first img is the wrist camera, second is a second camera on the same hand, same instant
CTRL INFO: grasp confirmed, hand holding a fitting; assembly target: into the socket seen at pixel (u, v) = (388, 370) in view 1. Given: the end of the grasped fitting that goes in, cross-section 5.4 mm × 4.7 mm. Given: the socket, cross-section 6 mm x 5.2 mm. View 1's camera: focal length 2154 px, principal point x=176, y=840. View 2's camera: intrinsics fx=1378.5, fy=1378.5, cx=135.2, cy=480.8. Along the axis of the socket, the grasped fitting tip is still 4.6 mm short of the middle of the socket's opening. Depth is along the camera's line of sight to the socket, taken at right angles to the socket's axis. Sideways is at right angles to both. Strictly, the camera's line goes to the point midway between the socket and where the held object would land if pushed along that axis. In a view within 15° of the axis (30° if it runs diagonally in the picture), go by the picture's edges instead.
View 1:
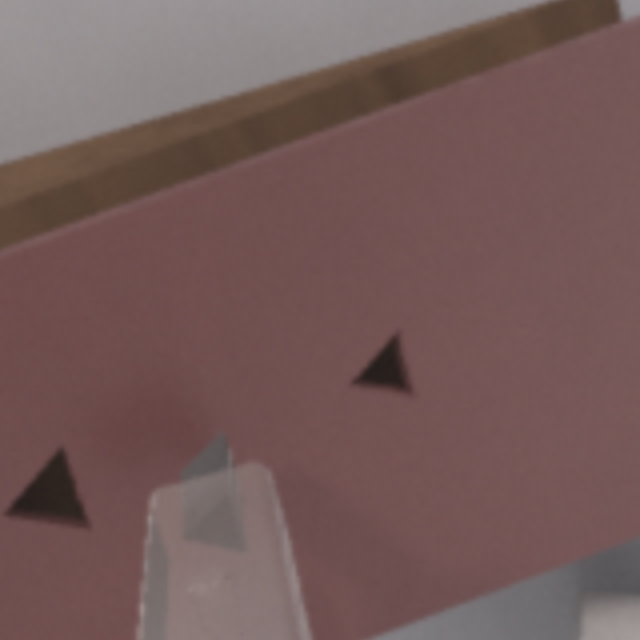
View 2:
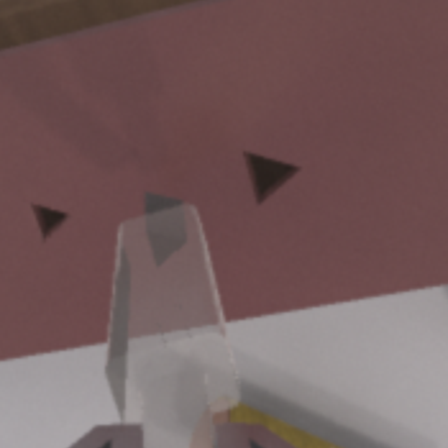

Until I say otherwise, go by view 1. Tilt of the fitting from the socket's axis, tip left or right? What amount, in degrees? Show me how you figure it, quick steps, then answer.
Tip at x=214, y=461
30 mm back along its center line: x=224, y=606
If it were straight, that would be at x=302, y=560
The difference has a component of 74.5 px left
At about 12.65 px/mm, that's 74.5 / 12.65 = 5.9 mm
Its back end leans asin(5.9 / 30) = 11° that way, so its tip points right
Answer: 11 deg right
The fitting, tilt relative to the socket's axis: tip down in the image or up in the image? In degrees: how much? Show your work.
Tip at x=214, y=461
30 mm back along its center line: x=224, y=606
If it were straight, that would be at x=302, y=560
The difference has a component of 44.6 px down in the image
At about 12.47 px/mm, that's 44.6 / 12.47 = 3.6 mm
Its back end leans asin(3.6 / 30) = 7° that way, so its tip points up in the image
Answer: 7 deg up
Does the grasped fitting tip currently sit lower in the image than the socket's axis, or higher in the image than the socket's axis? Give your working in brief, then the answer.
Tip at x=214, y=461, socket at x=388, y=370
Gap along the axis ≈ 4.6 mm
Pushed straight in, it lands at x=203, y=449
Its miss has a component of 68.9 px down in the image
Scale that way ≈ 10.9 px/mm
Offset = 68.9 / 10.9 = 6.3 mm
Answer: Lower
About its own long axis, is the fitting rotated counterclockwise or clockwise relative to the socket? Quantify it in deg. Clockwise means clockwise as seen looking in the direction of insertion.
0 deg
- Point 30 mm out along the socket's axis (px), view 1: x=501, y=452
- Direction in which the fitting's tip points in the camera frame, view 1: [-0.01, -0.52, 0.85]
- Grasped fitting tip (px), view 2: x=160, y=205
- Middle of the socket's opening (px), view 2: x=47, y=220
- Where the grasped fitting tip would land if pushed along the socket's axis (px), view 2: x=166, y=190
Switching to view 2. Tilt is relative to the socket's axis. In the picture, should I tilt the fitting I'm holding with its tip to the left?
No
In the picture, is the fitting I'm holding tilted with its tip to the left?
Yes
